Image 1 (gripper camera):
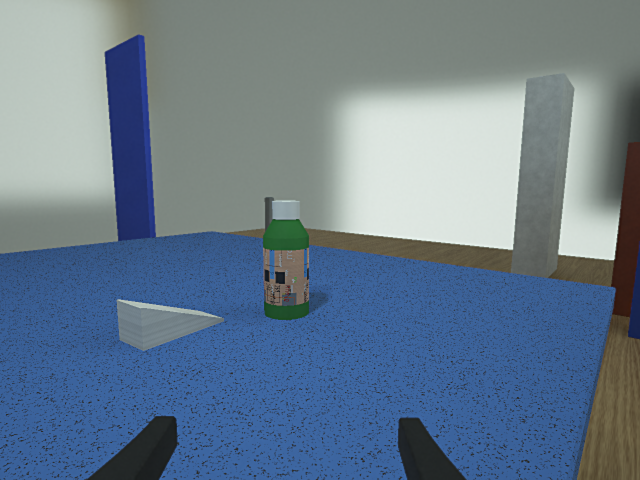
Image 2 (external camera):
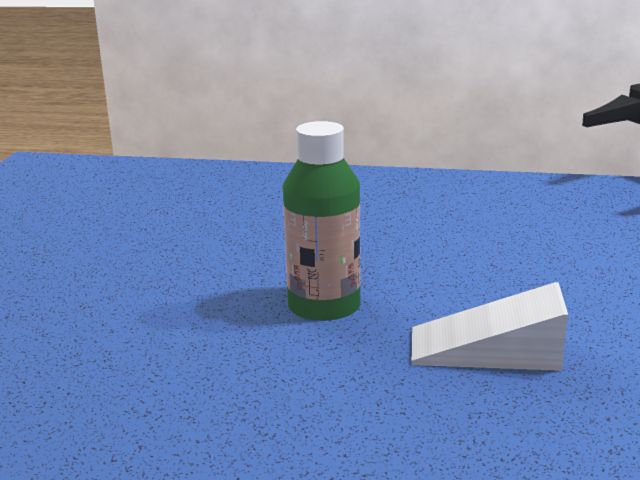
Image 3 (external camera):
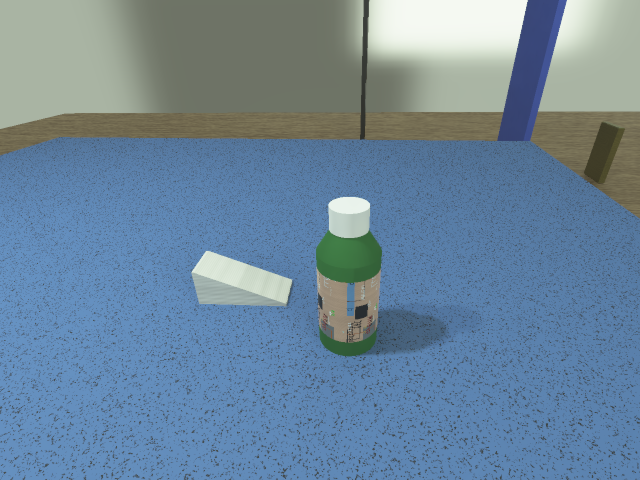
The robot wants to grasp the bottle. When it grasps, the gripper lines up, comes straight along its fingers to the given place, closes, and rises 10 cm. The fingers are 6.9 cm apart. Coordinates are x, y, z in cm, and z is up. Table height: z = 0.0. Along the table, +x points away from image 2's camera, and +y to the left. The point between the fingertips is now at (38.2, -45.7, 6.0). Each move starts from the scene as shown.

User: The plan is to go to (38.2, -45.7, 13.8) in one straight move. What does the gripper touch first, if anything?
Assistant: Nothing

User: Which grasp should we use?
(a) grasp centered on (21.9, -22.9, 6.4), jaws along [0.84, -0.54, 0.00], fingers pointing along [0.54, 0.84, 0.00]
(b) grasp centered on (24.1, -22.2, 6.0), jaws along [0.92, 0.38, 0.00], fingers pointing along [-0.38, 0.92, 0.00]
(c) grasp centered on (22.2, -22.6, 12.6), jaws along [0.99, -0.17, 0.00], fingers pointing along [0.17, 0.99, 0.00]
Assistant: (a)

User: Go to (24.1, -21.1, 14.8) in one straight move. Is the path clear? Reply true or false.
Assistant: true

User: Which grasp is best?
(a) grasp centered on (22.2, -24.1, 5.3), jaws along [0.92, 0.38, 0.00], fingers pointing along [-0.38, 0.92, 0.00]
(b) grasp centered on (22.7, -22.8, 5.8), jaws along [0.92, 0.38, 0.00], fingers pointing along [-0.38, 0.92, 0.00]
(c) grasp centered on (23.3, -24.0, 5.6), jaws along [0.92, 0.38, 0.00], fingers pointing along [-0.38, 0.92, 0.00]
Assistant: (b)

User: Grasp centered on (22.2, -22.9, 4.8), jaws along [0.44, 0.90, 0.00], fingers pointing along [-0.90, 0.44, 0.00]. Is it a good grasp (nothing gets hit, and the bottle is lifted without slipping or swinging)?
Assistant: Yes.

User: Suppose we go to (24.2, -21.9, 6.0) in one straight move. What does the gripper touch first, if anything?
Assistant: The bottle

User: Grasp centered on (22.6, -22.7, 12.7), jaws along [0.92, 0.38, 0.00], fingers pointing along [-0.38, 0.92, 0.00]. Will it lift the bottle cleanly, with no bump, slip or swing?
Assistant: No.

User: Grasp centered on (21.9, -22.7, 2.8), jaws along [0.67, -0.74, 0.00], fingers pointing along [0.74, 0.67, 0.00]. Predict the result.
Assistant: A finger hits the wedge on the way in.
